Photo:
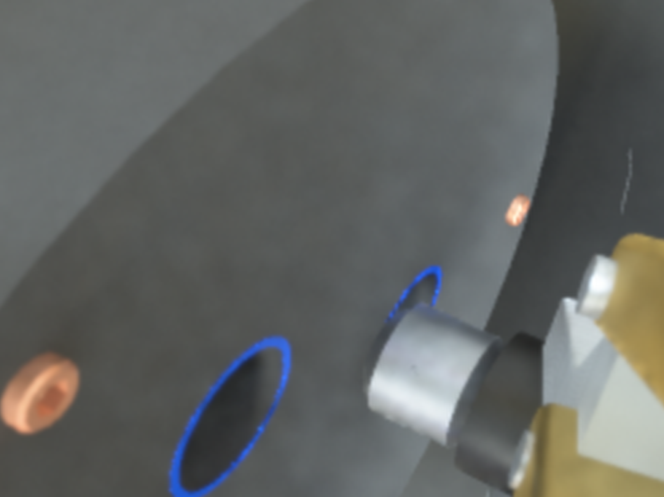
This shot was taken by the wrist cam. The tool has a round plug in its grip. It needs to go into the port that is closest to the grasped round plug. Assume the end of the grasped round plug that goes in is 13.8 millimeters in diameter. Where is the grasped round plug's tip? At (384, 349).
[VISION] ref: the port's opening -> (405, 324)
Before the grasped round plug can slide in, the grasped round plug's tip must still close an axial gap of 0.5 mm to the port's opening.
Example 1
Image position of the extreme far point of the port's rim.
(418, 332)
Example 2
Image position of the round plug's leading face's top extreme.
(402, 312)
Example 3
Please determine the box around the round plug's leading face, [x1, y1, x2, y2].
[362, 312, 405, 387]
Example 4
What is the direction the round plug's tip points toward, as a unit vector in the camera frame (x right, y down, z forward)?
[-0.90, -0.41, 0.16]
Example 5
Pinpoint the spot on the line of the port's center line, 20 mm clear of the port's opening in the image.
(550, 404)
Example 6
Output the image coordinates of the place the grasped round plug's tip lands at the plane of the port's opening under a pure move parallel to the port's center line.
(380, 347)
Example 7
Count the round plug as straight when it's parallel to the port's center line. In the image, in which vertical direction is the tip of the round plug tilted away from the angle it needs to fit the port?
Down
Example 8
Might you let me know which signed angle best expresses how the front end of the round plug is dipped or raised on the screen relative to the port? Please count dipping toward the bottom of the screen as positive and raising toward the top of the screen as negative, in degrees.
+3°
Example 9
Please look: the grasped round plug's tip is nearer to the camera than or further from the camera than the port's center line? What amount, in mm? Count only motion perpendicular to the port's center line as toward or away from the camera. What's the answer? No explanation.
Nearer, 5 mm
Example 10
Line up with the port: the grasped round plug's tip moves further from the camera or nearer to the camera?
Further
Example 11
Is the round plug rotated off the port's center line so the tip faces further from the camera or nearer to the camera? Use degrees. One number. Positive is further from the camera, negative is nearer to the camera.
2
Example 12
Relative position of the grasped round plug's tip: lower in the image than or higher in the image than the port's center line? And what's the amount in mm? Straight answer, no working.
Lower, 4 mm
